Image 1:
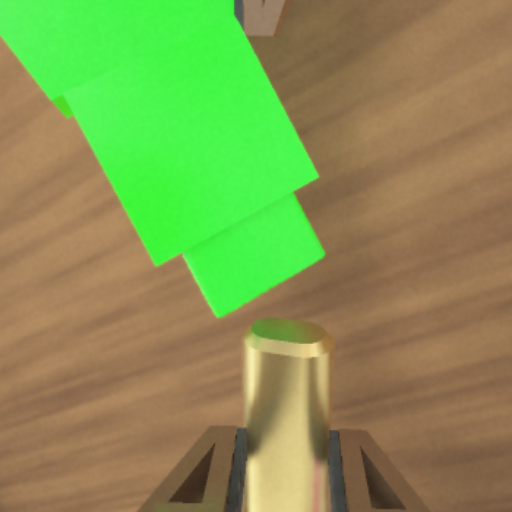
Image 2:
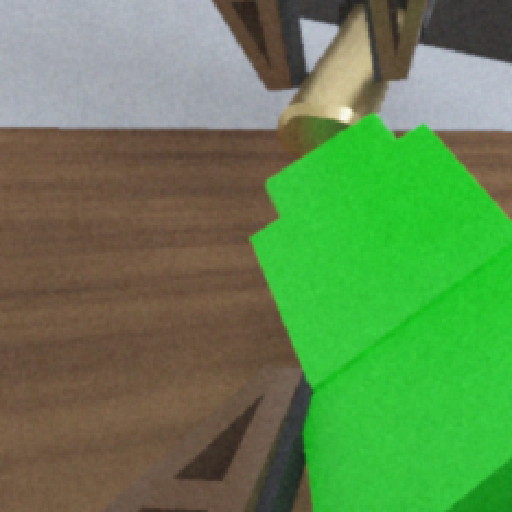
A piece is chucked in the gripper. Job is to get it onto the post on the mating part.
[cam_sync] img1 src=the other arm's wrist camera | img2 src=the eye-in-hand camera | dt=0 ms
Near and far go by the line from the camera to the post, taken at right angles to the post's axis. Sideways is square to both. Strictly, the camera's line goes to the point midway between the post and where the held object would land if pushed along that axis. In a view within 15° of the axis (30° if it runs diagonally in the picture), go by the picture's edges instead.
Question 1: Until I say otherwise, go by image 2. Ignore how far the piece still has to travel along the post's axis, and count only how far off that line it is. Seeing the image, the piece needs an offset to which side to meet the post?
The left
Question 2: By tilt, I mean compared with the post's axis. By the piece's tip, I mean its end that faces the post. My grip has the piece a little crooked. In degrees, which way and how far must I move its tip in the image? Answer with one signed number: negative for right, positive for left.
-29°
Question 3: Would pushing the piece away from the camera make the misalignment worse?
Yes
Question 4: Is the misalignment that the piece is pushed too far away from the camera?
Yes
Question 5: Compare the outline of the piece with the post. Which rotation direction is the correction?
Clockwise
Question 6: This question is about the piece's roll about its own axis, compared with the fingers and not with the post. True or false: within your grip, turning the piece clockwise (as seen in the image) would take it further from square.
False
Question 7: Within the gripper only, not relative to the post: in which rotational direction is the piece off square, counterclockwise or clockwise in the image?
Counterclockwise
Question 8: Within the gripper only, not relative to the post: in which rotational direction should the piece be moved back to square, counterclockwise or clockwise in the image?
Clockwise
